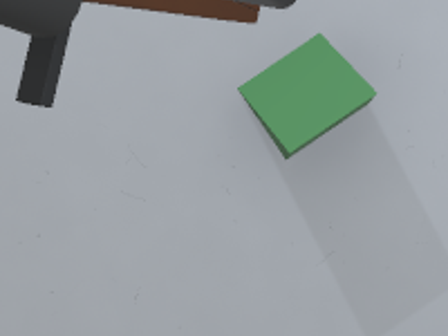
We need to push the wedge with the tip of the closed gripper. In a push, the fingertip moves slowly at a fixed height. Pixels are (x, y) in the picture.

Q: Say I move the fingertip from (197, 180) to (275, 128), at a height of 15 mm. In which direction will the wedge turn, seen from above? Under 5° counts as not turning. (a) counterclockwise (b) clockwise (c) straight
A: c
